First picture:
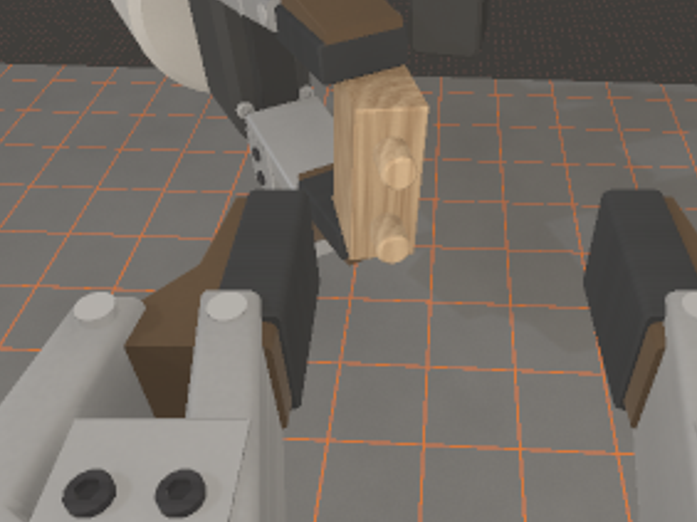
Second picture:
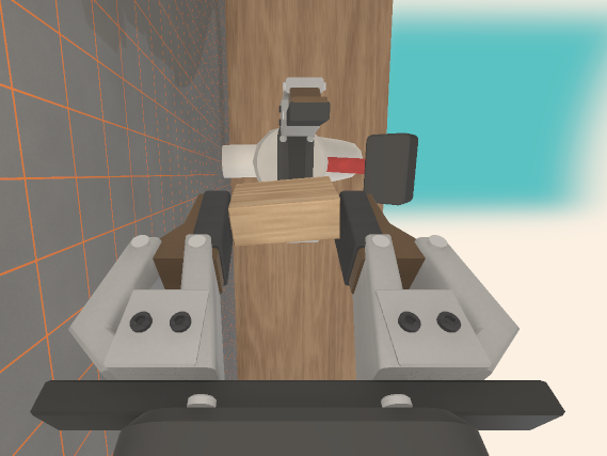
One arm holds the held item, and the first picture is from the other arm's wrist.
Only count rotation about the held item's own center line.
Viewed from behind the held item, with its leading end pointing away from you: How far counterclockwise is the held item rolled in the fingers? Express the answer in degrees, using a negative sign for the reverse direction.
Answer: 6
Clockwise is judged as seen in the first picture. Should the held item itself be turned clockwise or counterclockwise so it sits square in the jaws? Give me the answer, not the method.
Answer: counterclockwise
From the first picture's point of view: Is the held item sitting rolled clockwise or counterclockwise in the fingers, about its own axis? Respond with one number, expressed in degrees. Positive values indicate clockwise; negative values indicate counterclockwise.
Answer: 6
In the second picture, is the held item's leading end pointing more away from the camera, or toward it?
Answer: away
